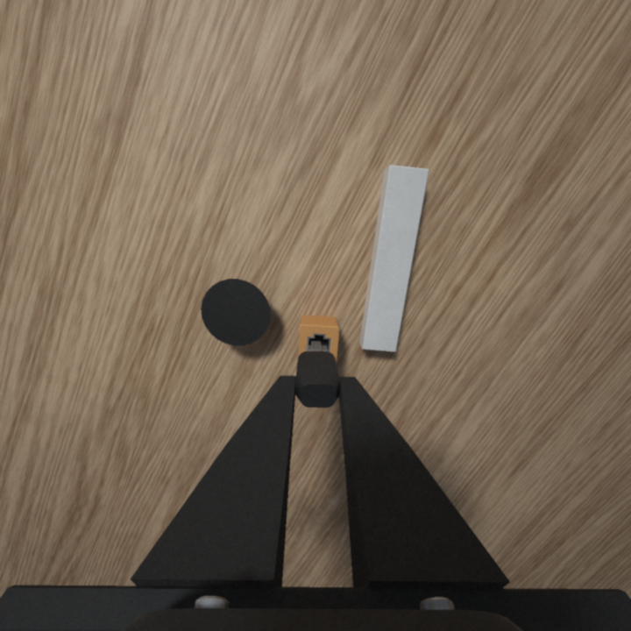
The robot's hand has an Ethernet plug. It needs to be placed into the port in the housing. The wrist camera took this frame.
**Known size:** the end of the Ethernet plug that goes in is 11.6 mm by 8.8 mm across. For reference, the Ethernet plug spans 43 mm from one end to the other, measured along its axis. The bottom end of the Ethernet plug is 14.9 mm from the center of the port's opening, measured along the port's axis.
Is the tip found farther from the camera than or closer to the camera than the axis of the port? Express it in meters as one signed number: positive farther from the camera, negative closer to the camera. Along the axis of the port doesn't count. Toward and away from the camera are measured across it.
-0.002
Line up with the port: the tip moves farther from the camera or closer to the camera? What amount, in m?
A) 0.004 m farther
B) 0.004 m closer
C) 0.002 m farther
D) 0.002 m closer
C
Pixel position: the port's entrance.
(318, 344)
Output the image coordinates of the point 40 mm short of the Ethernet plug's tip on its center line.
(318, 391)
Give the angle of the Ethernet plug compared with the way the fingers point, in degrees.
16°
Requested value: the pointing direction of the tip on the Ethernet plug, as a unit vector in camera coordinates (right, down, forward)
[-0.02, -0.26, 0.97]
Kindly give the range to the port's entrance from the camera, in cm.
15.6 cm
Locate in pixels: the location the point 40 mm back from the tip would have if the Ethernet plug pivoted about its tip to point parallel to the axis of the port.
(316, 391)
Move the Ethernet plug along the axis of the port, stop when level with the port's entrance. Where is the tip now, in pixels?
(315, 341)
